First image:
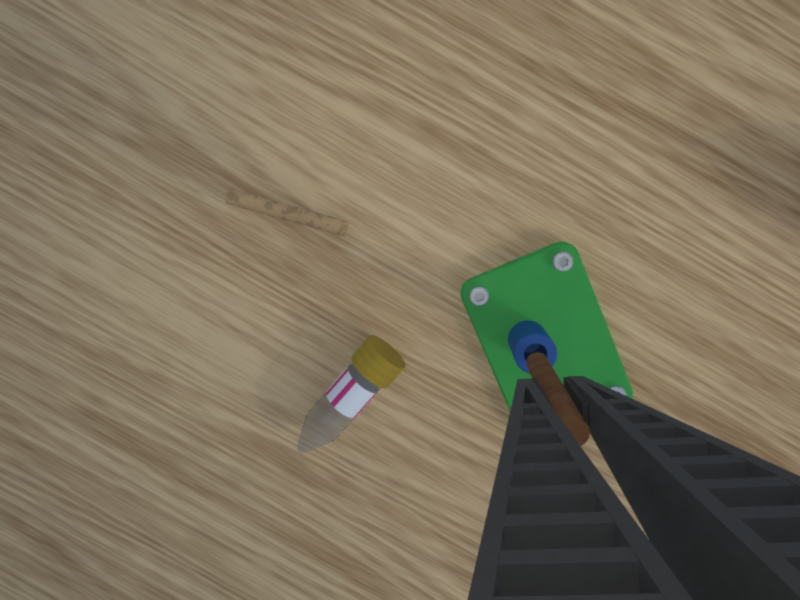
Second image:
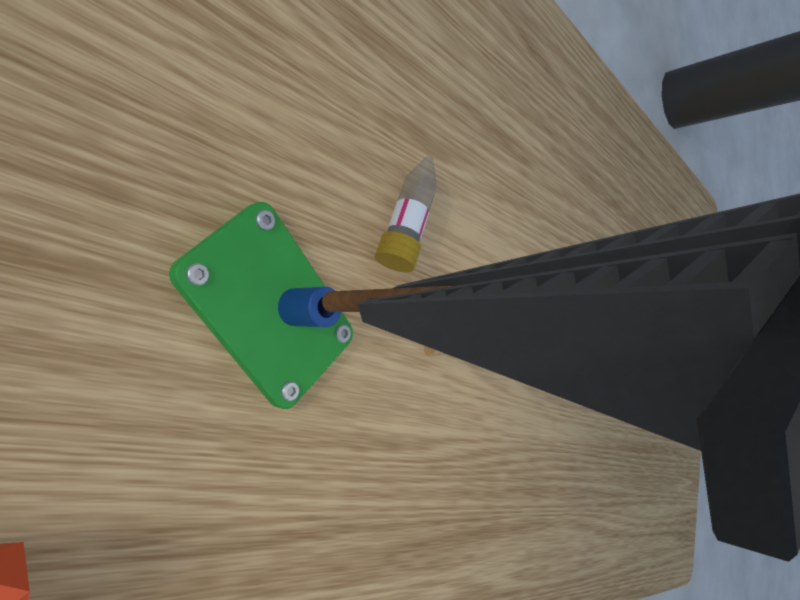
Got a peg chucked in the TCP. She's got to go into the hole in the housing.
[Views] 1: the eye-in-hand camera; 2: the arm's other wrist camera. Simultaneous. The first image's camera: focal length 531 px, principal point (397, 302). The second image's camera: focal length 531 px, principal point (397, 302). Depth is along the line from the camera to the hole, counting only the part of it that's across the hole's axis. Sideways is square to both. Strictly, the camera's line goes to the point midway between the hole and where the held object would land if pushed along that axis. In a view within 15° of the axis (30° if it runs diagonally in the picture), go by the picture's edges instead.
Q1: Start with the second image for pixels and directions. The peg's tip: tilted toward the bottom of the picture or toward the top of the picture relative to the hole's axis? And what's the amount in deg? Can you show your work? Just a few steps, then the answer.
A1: Tip at (331, 301)
10 mm back along its center line: (352, 301)
If it were straight, that would be at (352, 301)
The difference has a component of 0.0 px toward the bottom of the picture
At about 3.64 px/mm, that's 0.0 / 3.64 = 0.0 mm
Its back end leans asin(0.0 / 10) = 0° that way
Answer: 0°
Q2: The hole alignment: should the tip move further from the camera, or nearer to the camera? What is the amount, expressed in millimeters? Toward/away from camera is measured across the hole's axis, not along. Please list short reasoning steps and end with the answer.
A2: The second image: tip at (331, 301), hole at (326, 306)
The first image: tip at (537, 363), hole at (535, 354)
Let g be the gap along the axis, d the offset away from the second image's camera, and s the offset downward in the second image
s ≈ -1.5 mm
In the second image it looks 1.3 mm out along the axis: 0.59 g + 0.81 d + 0.01 s = 1.3
In the first image it looks 2.2 mm out along the axis: 0.32 g - 0.66 d - 0.68 s = 2.2
Solving: g = 2.8 mm, d = -0.4 mm
Answer: further, 0.4 mm
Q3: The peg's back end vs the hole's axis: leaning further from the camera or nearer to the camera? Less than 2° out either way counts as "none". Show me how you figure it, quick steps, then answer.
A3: Tip at (331, 301)
10 mm back along its center line: (352, 301)
If it were straight, that would be at (352, 301)
The difference has a component of 0.0 px nearer to the camera
At about 2.85 px/mm, that's 0.0 / 2.85 = 0.0 mm
Its back end leans asin(0.0 / 10) = 0° that way
Answer: none
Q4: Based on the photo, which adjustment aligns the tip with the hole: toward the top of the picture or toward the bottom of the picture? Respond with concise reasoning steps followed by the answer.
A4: Tip at (331, 301), hole at (326, 306)
Gap along the axis ≈ 2.8 mm
Pushed straight in, it lands at (325, 301)
Its miss has a component of 5.2 px toward the top of the picture
Scale that way ≈ 3.42 px/mm
Offset = 5.2 / 3.42 = 1.5 mm
Answer: down
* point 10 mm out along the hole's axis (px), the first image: (541, 365)
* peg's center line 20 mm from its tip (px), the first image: (550, 388)
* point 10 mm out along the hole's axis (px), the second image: (347, 306)
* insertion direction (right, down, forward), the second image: [-0.69, 0.01, 0.72]
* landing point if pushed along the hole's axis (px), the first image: (535, 360)
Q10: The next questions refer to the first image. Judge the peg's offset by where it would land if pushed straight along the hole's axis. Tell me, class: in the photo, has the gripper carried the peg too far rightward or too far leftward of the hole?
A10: It has carried it too far leftward.
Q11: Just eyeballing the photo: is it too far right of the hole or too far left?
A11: It's too far left.
